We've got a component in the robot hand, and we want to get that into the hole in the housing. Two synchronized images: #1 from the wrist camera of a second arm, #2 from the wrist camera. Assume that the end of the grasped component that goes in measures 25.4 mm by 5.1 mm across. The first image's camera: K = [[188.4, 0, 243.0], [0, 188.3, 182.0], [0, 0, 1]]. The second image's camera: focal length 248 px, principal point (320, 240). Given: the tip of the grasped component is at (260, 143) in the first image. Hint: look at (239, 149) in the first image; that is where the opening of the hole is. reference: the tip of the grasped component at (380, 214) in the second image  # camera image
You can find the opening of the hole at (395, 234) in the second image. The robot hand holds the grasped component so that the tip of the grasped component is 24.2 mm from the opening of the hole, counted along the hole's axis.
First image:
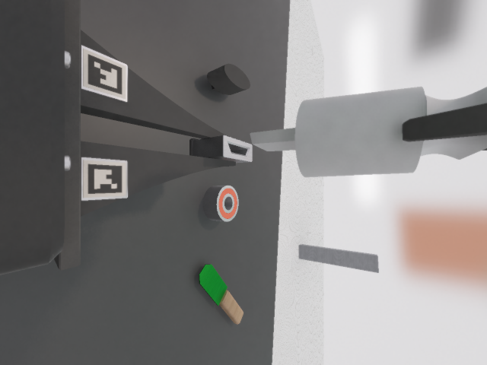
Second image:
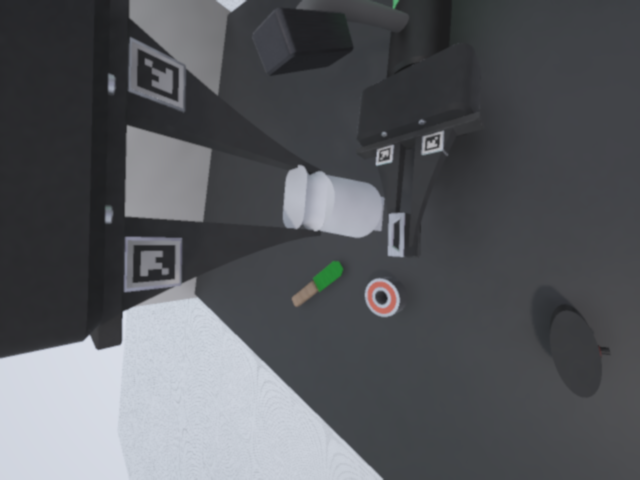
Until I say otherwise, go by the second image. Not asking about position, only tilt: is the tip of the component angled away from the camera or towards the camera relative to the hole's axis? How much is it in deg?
Towards, 2.6°
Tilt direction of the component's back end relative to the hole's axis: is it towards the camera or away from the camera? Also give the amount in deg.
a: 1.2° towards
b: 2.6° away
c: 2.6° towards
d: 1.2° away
b
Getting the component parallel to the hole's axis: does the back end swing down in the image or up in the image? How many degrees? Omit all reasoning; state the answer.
Down, 0.3°
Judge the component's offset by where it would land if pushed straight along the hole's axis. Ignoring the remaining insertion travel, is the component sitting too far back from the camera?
Yes.
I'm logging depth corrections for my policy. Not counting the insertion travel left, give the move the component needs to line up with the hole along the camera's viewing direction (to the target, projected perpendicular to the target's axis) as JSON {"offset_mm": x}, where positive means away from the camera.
{"offset_mm": -3.1}
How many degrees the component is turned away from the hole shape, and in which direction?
4.4° clockwise
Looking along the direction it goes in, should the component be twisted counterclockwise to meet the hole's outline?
Yes.
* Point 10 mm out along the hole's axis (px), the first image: (251, 148)
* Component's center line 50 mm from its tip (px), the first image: (361, 135)
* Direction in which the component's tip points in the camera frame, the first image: [-0.83, -0.04, 0.55]
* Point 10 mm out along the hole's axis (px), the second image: (389, 234)
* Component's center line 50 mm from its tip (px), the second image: (335, 205)
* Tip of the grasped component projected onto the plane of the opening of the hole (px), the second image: (395, 217)
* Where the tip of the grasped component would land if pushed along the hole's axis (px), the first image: (227, 147)
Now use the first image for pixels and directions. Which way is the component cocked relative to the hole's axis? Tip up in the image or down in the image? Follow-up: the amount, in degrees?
Up, 2.3°
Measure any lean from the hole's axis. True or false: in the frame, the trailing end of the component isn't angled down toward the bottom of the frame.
False
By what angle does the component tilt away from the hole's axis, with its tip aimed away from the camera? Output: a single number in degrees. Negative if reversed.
1.3
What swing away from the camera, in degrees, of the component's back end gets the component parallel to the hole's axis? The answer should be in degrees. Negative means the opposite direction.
1.3
